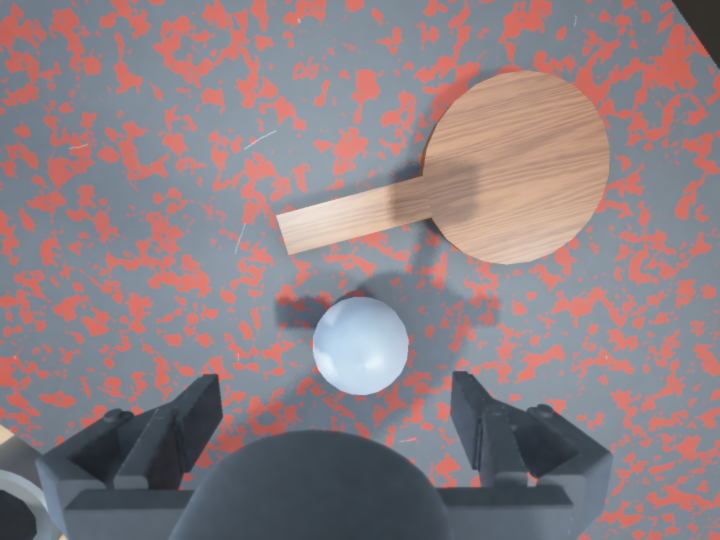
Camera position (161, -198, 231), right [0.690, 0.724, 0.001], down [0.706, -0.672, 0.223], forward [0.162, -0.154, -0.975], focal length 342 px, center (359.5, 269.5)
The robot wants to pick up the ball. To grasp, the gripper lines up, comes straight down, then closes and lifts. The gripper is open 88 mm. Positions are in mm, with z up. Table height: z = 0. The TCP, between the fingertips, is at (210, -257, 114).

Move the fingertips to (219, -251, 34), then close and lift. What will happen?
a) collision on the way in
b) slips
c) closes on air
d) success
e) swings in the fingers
d
